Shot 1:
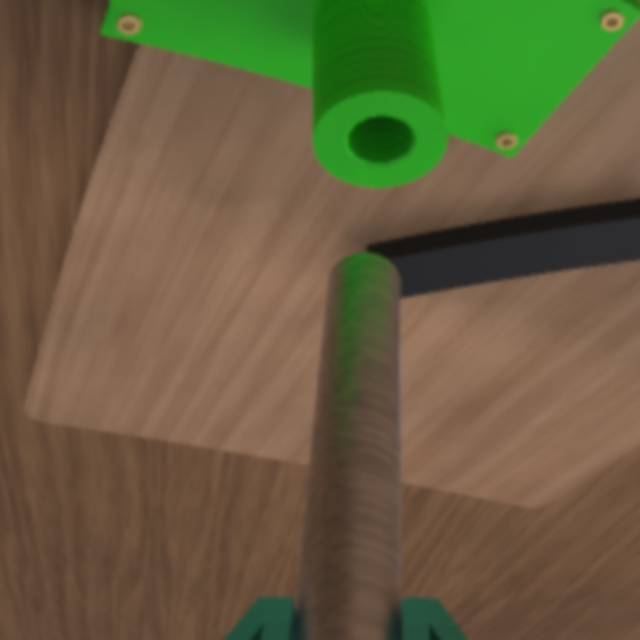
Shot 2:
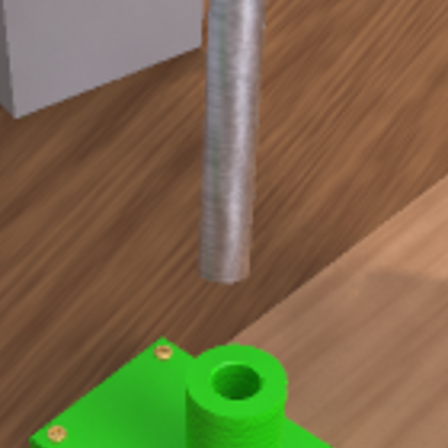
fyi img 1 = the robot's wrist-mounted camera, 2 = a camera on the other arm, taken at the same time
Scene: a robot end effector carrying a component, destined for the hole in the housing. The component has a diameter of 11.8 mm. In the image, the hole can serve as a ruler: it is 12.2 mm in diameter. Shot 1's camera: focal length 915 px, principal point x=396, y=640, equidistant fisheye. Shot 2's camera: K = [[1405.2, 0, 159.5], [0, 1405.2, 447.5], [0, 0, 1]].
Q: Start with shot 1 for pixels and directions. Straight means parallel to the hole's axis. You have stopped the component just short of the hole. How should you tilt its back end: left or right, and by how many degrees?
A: Right, 3°
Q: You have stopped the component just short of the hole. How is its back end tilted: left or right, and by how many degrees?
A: Left, 3°
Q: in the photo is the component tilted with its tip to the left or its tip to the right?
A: right
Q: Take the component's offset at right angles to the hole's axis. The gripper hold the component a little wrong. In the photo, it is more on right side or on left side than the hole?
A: Left side
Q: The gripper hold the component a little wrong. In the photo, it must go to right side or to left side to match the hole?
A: Right side
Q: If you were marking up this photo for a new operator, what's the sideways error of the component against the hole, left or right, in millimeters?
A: Left, 4 mm
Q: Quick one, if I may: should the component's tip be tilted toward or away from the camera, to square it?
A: Toward
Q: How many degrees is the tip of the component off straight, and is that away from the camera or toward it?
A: 19°, away from the camera
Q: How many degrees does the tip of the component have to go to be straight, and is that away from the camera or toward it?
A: 19°, toward the camera
